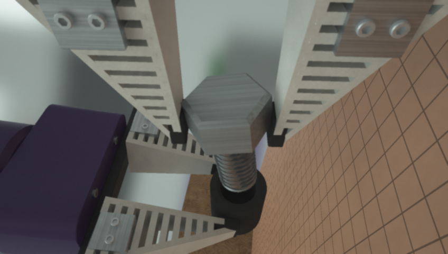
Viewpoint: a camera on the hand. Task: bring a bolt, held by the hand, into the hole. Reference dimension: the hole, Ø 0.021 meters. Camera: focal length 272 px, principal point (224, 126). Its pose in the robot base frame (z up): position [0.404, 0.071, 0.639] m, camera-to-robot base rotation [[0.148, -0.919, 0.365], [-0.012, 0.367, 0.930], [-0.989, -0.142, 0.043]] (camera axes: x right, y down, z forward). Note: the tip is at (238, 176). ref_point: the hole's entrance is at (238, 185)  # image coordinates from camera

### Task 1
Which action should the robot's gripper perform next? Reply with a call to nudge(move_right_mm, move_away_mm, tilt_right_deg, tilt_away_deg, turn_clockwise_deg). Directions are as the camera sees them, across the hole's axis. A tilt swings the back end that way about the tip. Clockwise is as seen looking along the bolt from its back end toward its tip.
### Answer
nudge(0.3, 4.0, 8, 0, 0)
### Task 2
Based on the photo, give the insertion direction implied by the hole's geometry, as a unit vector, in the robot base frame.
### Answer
[-0.37, 0.93, -0.05]
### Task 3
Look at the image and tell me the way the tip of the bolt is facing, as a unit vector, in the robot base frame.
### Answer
[-0.36, 0.91, -0.20]
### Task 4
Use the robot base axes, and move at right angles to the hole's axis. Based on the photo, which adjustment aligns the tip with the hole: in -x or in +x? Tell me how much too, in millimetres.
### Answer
+x, 3.7 mm
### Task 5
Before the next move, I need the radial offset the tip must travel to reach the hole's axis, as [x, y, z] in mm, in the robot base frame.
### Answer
[3.7, 1.5, -0.3]
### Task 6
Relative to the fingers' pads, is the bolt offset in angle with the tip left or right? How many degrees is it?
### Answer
right, 8 deg
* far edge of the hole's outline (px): (239, 170)
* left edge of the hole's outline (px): (220, 183)
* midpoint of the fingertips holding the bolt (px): (227, 136)
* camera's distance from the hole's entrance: 16.1 cm
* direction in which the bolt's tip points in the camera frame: [0.13, 0.69, 0.71]
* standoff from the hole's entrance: 15.5 mm
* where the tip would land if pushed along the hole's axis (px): (237, 191)
